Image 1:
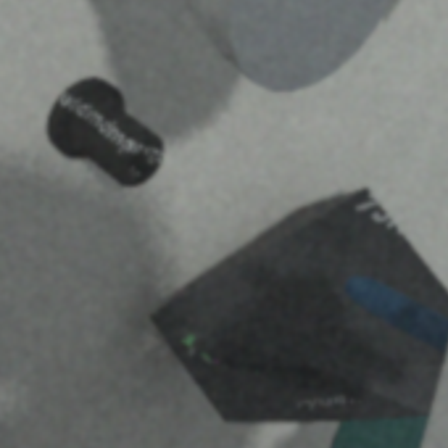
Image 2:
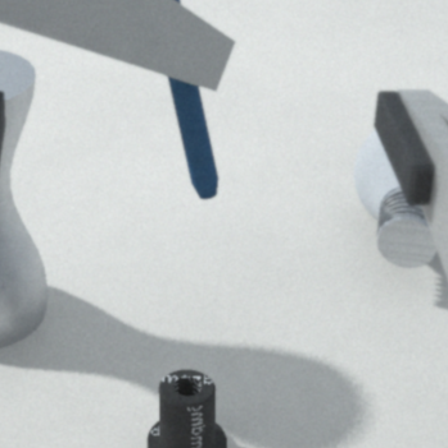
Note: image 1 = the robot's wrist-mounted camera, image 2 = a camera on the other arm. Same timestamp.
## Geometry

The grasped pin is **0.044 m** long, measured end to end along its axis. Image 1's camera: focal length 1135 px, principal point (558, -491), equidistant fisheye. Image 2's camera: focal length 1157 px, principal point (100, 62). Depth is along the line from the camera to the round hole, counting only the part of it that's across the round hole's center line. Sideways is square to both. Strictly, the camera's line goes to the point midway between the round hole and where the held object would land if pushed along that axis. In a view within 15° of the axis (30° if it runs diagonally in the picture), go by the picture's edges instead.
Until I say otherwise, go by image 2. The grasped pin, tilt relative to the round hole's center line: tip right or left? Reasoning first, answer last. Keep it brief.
Tip at (208, 195)
10 mm back along its center line: (194, 134)
If it were straight, that would be at (208, 136)
The difference has a component of 14.0 px left
At about 6.93 px/mm, that's 14.0 / 6.93 = 2.0 mm
Its tail end leans asin(2.0 / 10) = 12° that way, so its tip points right
Final answer: Right
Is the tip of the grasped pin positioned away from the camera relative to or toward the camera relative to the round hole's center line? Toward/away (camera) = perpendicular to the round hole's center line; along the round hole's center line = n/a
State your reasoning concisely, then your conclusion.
Image 2: tip at (208, 195), round hole at (187, 386)
Image 1: tip at (352, 284), round hole at (142, 162)
Let g be the gap along the axis, d the offset away from image 2's camera, and s the offset to the right in image 2
s ≈ 2.9 mm
In image 2 it looks 27.5 mm out along the axis: 0.76 g + 0.65 d - 0.01 s = 27.5
In image 1 it looks -2.5 mm across the axis (down is positive): -0.97 d - 0.24 s = -2.5
Solving: g = 34.6 mm, d = 1.9 mm
Final answer: Away
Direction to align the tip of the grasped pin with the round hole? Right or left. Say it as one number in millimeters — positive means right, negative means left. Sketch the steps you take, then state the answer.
Tip at (208, 195), round hole at (187, 386)
Gap along the axis ≈ 34.6 mm
Pushed straight in, it lands at (205, 379)
Its miss has a component of 18.4 px right
Scale that way ≈ 6.27 px/mm
Offset = 18.4 / 6.27 = 2.9 mm
Final answer: -2.9
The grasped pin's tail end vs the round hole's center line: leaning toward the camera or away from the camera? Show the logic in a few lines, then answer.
If it were straight, the grasped pin would be seen about 59° from end-on
It's seen about 64° from end-on
Its tail end leans 64 - 59 = 5° away from the camera, so its tip points toward the camera
Final answer: Away
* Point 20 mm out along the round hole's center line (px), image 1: (246, 238)
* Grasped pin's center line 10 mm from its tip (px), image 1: (412, 317)
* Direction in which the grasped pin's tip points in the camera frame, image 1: [-0.80, 0.02, 0.60]
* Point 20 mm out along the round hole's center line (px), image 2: (187, 283)
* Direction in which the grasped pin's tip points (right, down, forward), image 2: [0.22, 0.92, 0.32]
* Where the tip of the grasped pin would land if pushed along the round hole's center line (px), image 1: (160, 155)
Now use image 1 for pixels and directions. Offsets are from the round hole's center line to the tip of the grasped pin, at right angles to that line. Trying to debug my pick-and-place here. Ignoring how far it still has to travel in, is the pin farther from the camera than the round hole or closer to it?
Farther
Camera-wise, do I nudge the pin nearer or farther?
nearer
